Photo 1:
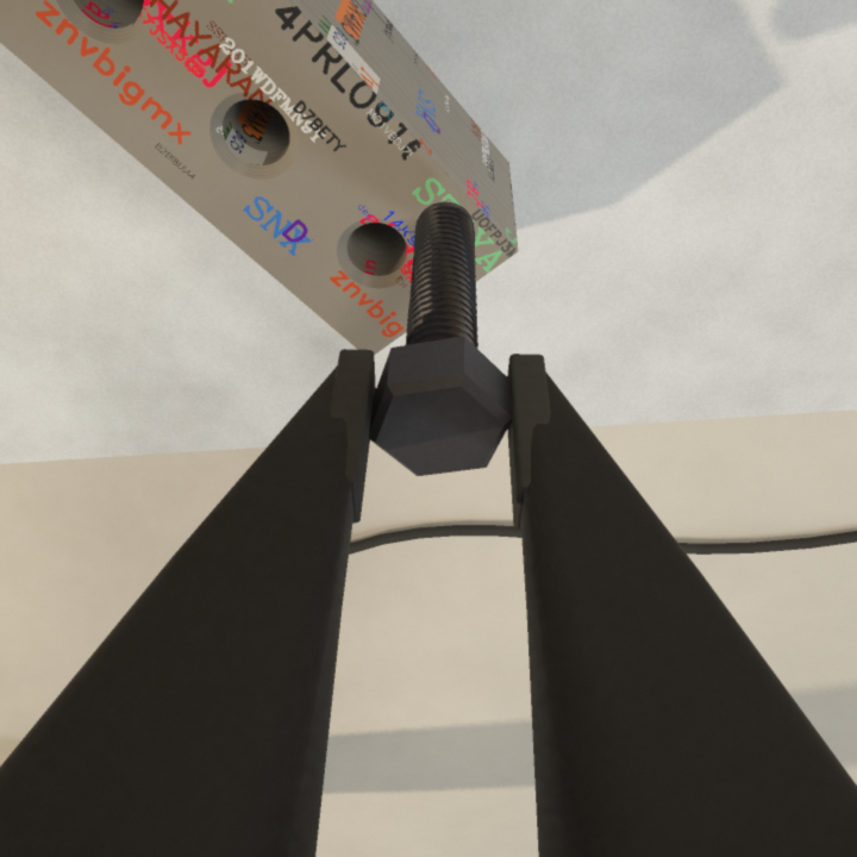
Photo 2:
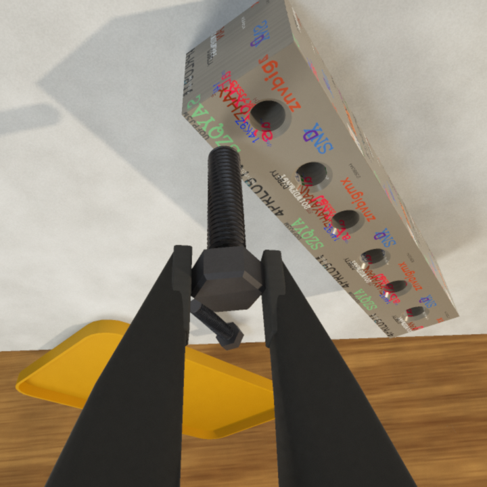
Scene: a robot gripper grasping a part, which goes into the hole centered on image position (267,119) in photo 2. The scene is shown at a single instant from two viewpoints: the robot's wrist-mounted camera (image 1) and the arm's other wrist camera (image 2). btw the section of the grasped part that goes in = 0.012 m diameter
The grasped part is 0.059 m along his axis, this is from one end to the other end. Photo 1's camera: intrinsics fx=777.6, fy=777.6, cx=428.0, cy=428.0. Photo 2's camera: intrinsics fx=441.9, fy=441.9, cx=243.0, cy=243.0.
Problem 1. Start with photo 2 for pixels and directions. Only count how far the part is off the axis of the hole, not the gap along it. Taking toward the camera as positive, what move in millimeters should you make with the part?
8 mm
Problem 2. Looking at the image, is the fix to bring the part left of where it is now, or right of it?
The fix is to bring it right.
